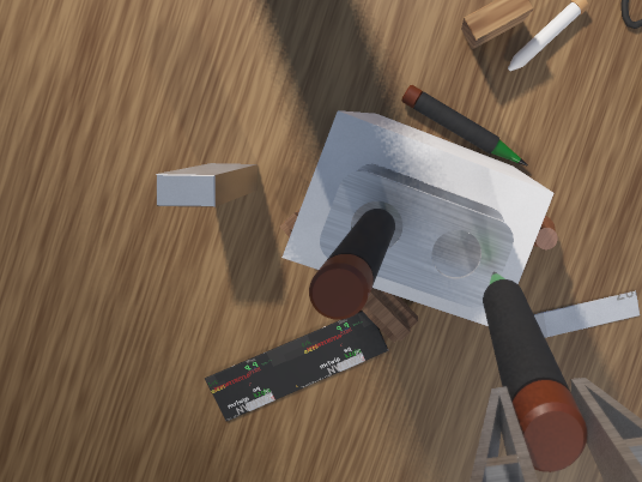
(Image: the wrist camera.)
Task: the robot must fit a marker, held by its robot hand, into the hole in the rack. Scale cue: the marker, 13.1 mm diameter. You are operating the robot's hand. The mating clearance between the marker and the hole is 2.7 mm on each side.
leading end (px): [494, 273]
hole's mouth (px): [456, 254]
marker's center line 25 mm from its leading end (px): [502, 298]
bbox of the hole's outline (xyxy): [431, 229, 481, 278]
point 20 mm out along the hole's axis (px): [458, 271]
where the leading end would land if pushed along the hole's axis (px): [493, 270]

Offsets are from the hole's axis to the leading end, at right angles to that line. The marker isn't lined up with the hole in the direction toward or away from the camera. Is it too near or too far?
Too far

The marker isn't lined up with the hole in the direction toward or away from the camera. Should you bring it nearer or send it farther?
Nearer

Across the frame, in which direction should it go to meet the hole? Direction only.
left

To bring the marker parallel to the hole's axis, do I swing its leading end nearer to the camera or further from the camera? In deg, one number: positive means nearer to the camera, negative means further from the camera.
0
